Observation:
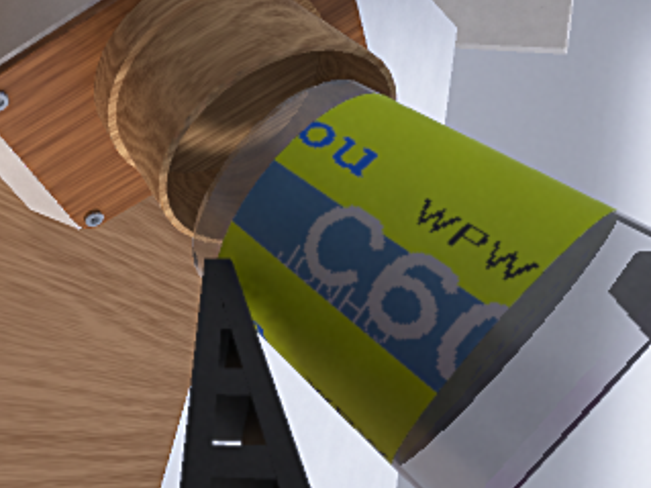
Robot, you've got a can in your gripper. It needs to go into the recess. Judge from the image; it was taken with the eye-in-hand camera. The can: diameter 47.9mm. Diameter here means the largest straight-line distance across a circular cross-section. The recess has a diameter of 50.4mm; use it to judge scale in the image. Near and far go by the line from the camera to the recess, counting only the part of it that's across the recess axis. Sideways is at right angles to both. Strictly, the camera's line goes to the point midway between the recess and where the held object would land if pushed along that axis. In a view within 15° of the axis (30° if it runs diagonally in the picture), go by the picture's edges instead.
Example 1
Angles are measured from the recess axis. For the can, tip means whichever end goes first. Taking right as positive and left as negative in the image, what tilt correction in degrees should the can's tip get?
13.0°
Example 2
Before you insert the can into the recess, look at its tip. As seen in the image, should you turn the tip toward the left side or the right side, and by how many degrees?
The right side, 13.0 degrees
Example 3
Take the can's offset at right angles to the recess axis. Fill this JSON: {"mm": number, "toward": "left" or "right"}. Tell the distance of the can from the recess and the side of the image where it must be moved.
{"mm": 3.9, "toward": "right"}
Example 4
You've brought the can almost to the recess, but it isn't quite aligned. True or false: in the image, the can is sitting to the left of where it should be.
True
